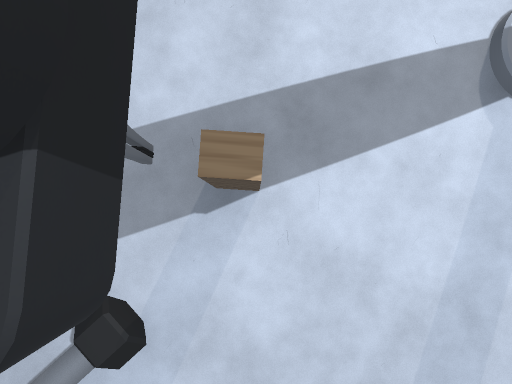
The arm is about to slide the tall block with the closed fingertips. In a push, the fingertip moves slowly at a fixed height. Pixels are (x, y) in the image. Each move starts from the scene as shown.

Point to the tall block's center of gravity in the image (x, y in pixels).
(235, 166)

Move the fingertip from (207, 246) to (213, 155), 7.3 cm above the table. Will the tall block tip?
Yes

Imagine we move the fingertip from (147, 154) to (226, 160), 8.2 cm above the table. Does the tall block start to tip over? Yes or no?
Yes
